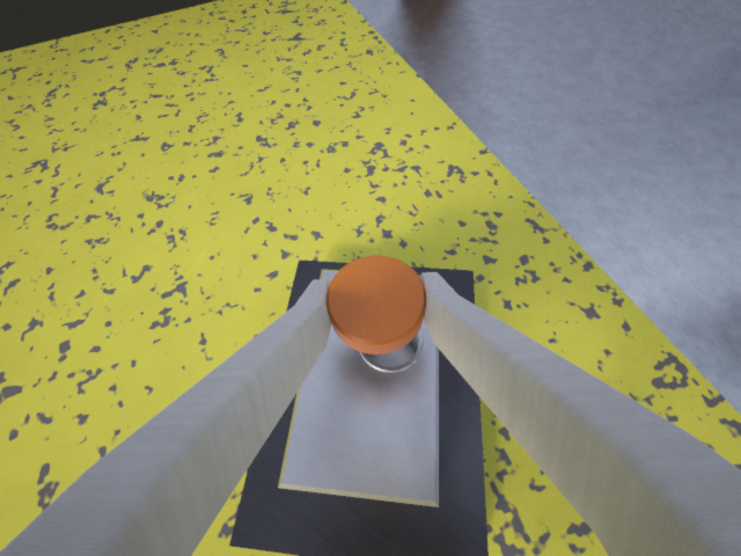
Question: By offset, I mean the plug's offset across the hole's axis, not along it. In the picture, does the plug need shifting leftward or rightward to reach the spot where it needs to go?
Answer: It needs shifting rightward.
